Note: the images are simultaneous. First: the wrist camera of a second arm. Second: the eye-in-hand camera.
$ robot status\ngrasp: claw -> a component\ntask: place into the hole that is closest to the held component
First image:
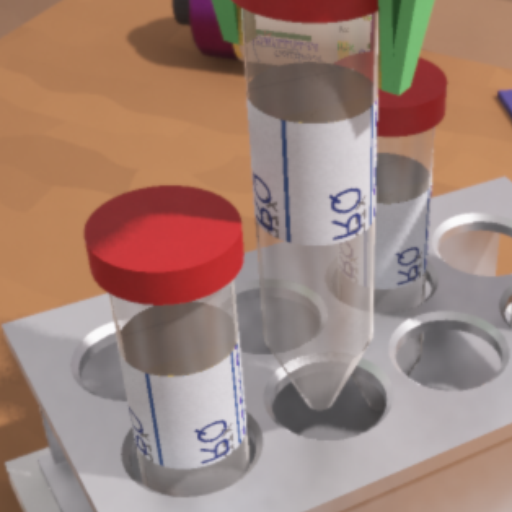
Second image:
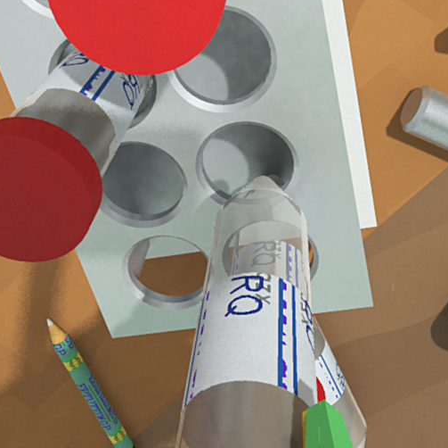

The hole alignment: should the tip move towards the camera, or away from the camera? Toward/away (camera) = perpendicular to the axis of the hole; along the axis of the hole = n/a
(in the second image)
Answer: Towards
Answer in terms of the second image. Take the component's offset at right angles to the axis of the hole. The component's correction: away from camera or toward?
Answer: Toward the camera.
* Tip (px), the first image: (320, 401)
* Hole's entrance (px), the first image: (329, 394)
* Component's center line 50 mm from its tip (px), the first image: (315, 230)
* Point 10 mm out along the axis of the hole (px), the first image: (328, 364)
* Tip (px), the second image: (263, 184)
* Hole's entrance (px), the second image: (247, 168)
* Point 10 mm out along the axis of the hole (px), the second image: (245, 185)
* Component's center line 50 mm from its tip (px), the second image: (256, 301)
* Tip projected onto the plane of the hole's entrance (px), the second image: (263, 179)
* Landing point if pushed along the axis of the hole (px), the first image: (320, 411)
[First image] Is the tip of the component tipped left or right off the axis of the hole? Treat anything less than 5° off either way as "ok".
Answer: ok
